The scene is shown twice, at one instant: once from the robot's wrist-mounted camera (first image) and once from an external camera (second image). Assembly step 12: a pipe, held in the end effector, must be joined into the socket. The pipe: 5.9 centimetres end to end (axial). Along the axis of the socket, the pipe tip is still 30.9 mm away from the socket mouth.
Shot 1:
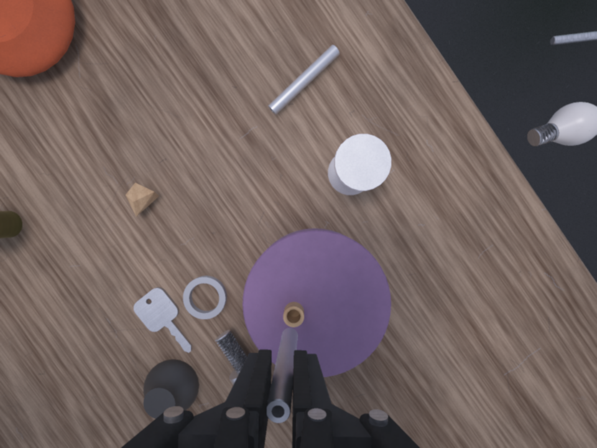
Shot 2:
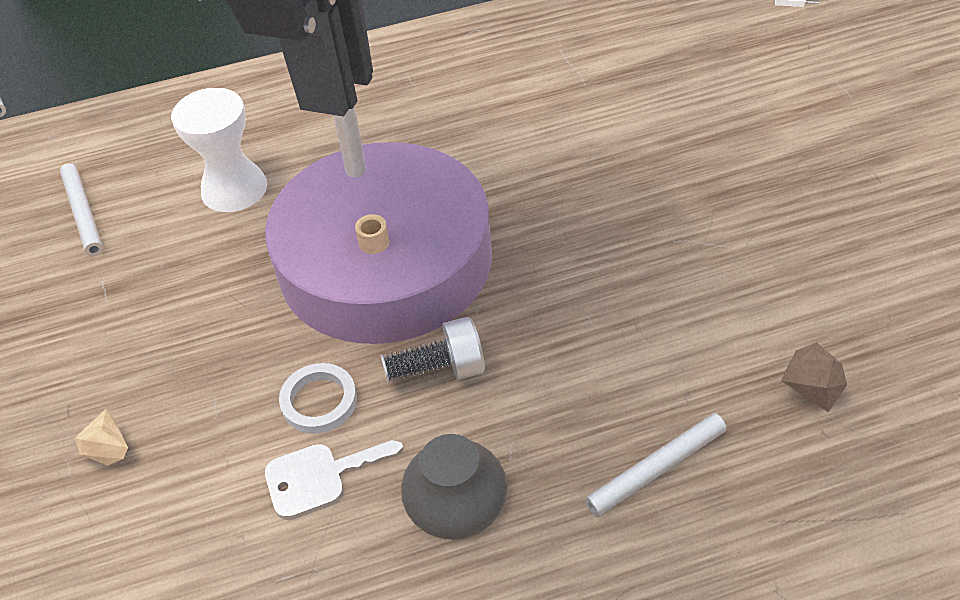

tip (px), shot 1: (289, 335)
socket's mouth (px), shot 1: (293, 316)
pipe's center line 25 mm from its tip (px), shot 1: (286, 359)
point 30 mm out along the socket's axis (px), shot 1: (292, 336)
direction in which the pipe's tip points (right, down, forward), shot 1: [0.04, -0.06, 1.00]
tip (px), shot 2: (355, 169)
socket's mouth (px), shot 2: (370, 225)
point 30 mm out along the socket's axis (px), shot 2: (358, 169)
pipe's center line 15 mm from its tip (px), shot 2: (350, 140)
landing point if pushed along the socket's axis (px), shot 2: (368, 227)
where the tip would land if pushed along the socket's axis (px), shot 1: (291, 315)
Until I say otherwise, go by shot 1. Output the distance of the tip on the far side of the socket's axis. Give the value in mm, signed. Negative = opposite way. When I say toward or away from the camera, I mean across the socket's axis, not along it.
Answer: -1
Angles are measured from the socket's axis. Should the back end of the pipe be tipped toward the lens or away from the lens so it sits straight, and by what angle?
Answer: Toward the lens, 2°
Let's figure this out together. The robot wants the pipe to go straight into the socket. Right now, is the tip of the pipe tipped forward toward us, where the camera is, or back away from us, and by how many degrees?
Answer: Forward toward us, 2 degrees.
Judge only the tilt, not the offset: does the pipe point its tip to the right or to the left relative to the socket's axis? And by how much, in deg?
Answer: 1 deg right
